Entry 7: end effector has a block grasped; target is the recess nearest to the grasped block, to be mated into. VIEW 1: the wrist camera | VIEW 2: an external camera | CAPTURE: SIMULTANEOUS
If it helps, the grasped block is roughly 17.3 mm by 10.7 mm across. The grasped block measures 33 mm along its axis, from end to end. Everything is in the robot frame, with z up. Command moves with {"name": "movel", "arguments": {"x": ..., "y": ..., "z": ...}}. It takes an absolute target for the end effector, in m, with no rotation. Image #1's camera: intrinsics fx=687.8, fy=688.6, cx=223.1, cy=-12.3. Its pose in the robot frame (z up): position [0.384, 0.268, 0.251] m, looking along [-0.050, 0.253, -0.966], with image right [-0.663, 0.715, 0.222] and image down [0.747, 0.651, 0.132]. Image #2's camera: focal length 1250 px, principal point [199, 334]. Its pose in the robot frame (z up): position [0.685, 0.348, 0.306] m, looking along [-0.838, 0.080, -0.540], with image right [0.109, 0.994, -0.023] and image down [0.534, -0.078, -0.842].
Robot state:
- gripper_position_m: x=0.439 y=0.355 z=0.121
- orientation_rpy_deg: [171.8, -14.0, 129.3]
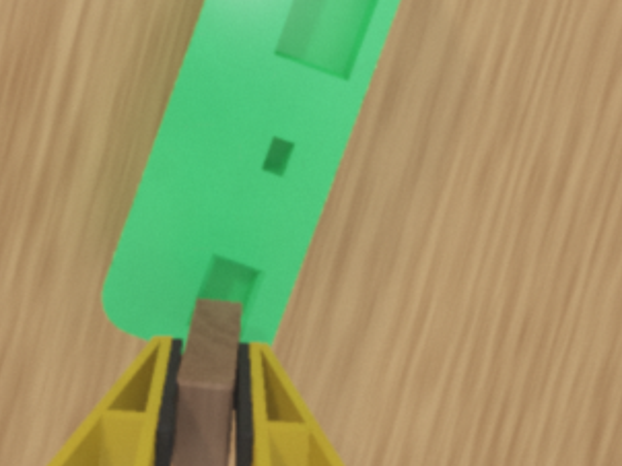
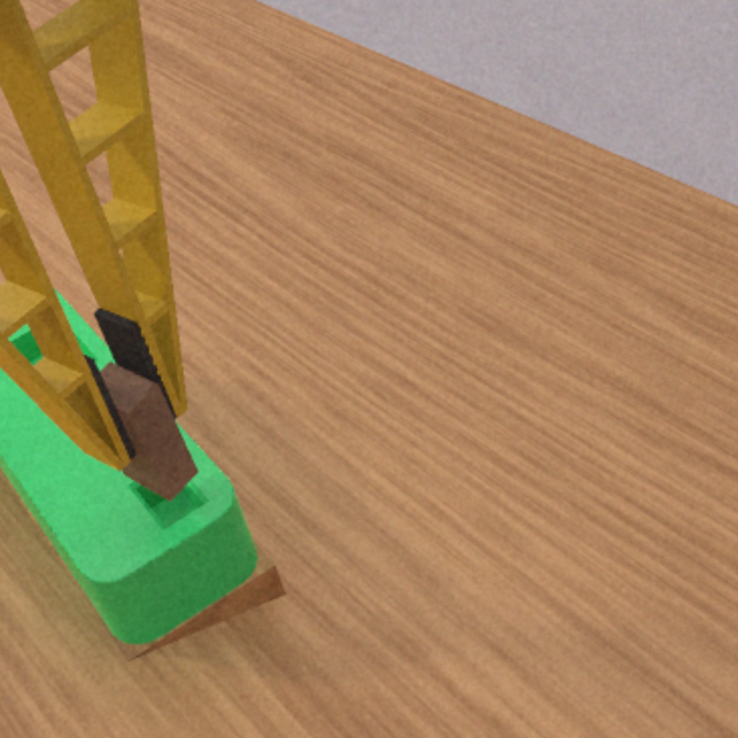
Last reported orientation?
[171.8, -14.0, 129.3]
